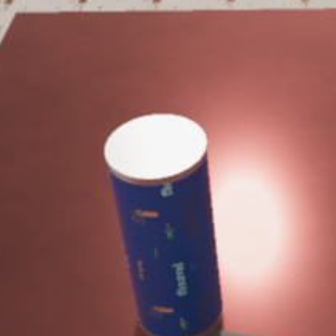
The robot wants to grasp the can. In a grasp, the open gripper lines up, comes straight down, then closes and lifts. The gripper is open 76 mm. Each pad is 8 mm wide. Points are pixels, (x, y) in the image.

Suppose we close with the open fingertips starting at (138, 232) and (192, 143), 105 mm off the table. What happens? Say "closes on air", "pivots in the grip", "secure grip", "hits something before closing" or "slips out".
secure grip
